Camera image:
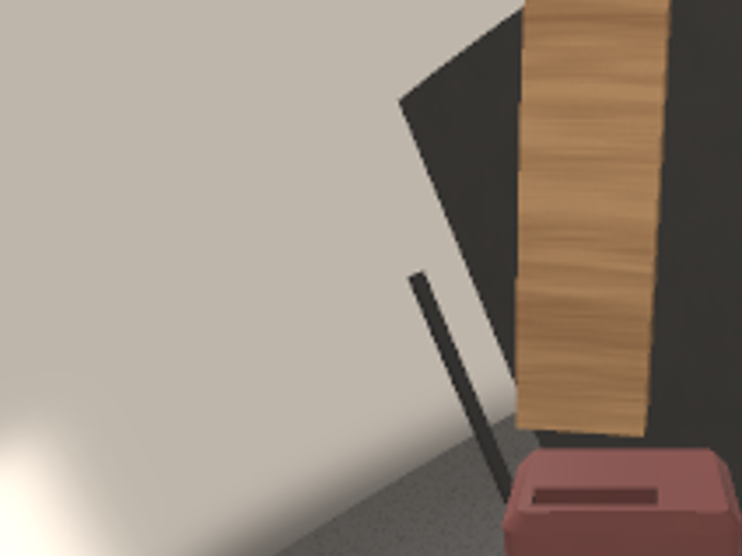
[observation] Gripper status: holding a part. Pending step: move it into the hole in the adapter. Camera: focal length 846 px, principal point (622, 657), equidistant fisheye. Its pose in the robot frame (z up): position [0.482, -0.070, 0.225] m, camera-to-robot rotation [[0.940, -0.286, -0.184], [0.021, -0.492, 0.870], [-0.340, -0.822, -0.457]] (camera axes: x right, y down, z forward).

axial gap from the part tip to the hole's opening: 11.1 mm

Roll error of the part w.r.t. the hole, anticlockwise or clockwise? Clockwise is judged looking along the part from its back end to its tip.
clockwise

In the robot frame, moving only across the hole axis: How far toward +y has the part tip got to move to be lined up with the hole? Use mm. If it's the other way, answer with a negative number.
0.9

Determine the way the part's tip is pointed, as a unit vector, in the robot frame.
[-0.38, 0.07, -0.92]
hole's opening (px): (595, 496)
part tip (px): (582, 426)

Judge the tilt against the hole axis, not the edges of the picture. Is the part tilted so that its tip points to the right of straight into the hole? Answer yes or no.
no

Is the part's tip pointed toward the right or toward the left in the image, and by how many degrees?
Toward the left, 3°
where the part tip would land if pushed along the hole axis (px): (584, 498)
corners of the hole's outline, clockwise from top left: (534, 487), (657, 487), (658, 505), (530, 506)
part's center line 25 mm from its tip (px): (588, 248)

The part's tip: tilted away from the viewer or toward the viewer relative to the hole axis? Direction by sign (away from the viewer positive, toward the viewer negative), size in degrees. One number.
-2

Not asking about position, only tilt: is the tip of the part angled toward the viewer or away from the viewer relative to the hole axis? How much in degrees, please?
2 degrees toward
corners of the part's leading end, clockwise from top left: (525, 417), (647, 425), (643, 437), (516, 429)
